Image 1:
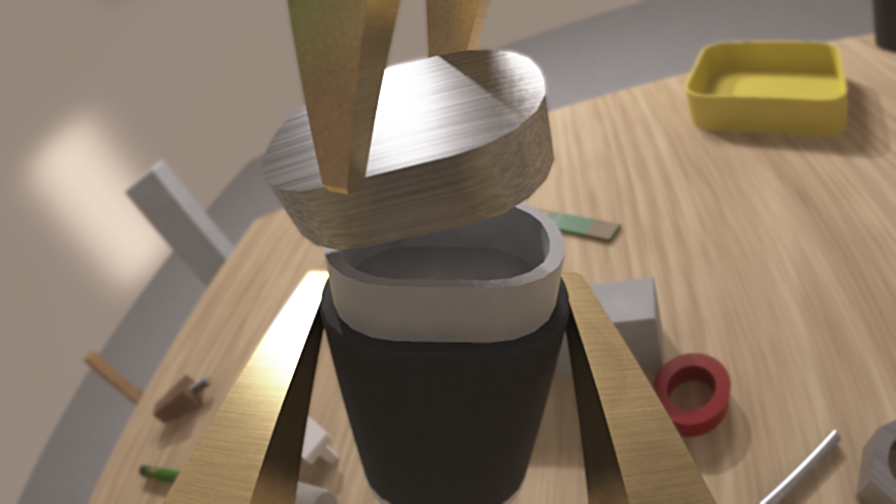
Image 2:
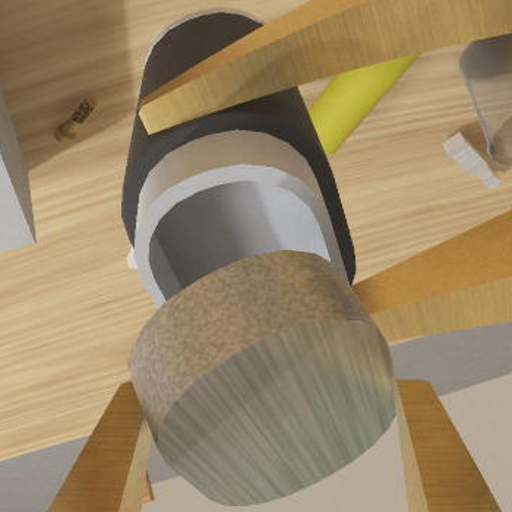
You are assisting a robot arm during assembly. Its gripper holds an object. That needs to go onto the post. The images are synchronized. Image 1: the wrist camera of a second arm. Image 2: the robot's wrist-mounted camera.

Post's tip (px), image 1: [444, 234]
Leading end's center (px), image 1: [417, 168]
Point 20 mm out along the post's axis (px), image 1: [444, 150]
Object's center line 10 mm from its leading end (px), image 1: [403, 130]
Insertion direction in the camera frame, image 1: [0.00, 0.82, 0.57]
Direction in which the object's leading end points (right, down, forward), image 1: [0.25, 0.64, 0.72]
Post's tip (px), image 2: [250, 287]
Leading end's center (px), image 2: [257, 362]
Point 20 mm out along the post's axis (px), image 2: [259, 357]
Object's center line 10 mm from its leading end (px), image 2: [279, 405]
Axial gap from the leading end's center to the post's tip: 15.3 mm
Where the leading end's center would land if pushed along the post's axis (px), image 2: [250, 310]
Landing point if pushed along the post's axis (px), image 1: [420, 230]

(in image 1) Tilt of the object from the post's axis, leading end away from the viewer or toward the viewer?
Away

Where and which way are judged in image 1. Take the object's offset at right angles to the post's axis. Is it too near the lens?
No

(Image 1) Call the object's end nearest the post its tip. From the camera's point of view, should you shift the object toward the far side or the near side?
The near side

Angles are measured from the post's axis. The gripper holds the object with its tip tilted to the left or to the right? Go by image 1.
The tip is tilted to the right.

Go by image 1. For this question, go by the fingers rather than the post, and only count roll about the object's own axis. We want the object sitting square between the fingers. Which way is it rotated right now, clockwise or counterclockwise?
Right now it's rotated counterclockwise, by 15°.

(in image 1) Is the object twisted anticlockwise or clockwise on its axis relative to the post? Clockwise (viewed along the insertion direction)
Anticlockwise

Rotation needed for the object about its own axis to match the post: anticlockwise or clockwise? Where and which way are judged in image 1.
Clockwise
